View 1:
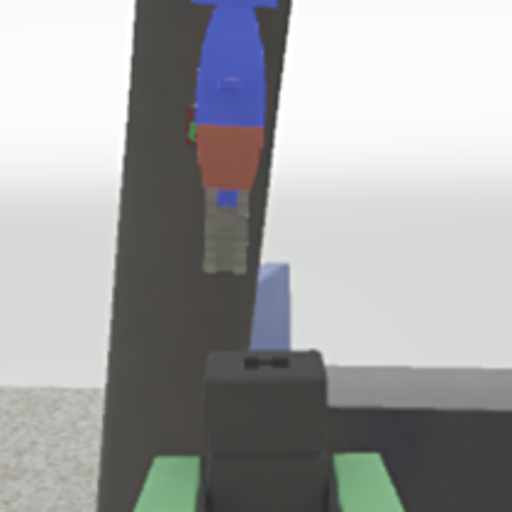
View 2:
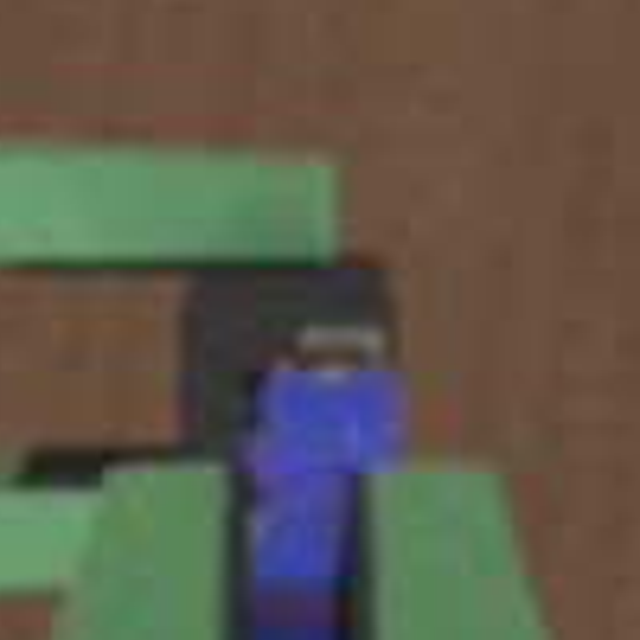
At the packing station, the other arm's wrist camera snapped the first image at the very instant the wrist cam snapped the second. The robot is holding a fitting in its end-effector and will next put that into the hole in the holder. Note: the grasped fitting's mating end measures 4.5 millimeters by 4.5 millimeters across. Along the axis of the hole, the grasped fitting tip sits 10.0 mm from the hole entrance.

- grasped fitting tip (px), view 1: [225, 268]
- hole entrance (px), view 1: [265, 363]
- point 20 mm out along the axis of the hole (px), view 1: [261, 178]
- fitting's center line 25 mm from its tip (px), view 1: [233, 29]
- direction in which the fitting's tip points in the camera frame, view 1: [-0.05, 0.93, 0.35]
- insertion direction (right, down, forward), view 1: [0.02, 0.95, 0.30]
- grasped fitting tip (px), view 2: [343, 366]
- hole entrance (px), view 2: [288, 408]
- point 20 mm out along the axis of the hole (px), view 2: [287, 474]
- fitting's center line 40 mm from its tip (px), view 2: [308, 571]
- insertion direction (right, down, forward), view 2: [0.01, -0.19, 0.98]
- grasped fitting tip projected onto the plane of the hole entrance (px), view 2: [340, 339]
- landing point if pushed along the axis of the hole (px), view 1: [227, 356]
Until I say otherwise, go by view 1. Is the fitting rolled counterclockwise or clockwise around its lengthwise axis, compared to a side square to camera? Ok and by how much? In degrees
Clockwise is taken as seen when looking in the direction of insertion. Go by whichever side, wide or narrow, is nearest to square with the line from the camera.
Can't tell exactly from this view: probably between 20.0° clockwise and 9.0° counterclockwise. I'd look again from closer, or from another side.
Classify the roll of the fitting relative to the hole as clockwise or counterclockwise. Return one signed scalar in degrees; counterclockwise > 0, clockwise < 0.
0.0
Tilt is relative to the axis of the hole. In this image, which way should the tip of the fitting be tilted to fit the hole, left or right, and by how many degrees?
Right, 3.7 degrees
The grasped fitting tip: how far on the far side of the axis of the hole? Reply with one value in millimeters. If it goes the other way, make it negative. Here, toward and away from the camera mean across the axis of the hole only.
3.3
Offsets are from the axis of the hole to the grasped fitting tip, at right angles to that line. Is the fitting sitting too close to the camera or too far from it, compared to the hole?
Too far
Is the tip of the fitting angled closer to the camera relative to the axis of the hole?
no
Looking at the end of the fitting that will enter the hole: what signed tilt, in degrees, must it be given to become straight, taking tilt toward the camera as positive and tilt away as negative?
3.2°
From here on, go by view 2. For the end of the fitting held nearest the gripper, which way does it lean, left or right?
left
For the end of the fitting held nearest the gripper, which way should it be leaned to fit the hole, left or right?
right
